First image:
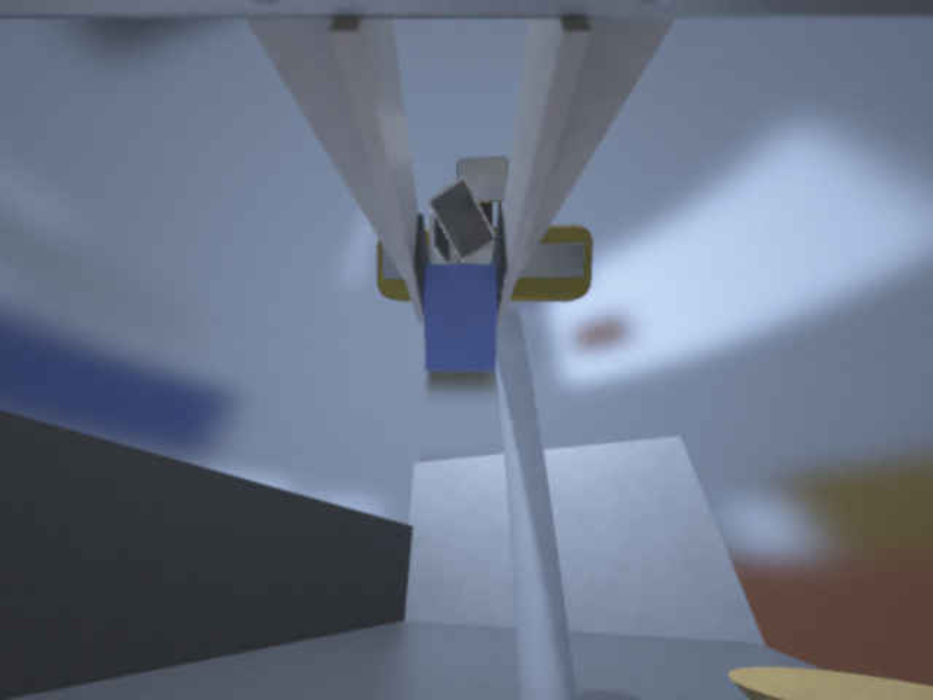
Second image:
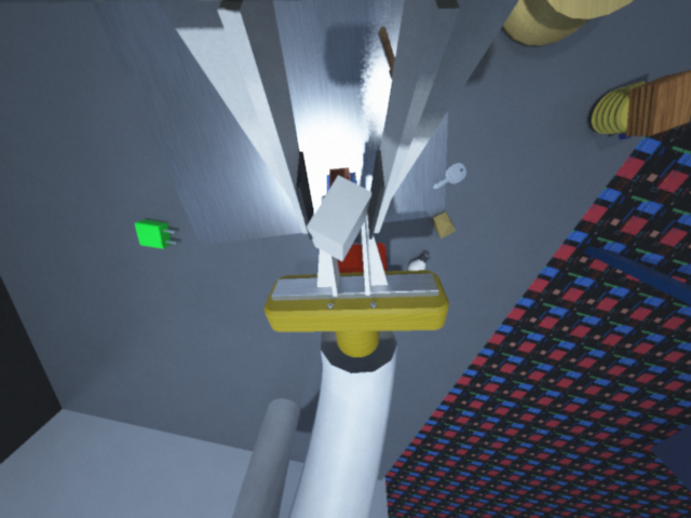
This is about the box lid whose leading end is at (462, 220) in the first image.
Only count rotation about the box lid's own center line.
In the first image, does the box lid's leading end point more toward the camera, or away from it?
toward
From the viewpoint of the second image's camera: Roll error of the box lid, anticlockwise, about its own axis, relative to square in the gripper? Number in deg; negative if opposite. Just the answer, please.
-29
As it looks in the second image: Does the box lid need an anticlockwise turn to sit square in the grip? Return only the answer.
yes
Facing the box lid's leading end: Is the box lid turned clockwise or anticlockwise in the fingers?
anticlockwise
